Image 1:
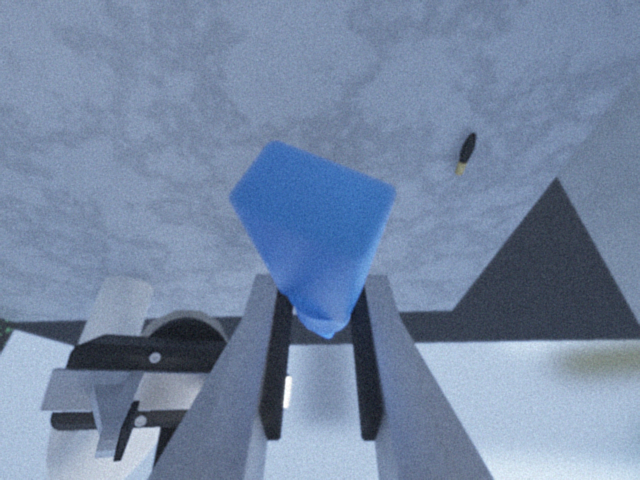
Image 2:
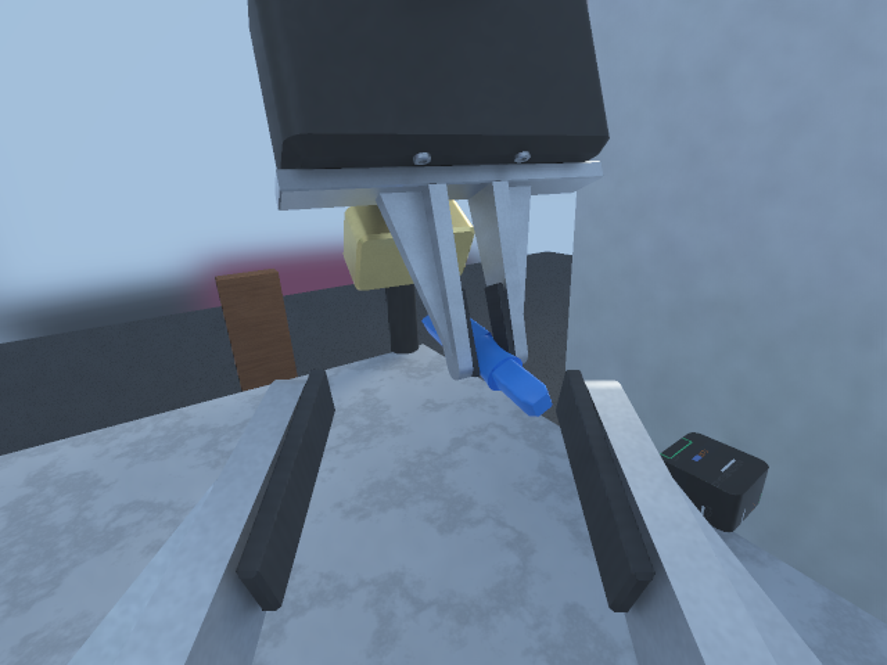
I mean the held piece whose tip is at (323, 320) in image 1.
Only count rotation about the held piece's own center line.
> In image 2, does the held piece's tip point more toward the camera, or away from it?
Toward
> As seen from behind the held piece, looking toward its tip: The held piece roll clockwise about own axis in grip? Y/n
Yes
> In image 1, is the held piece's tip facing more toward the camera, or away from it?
Away
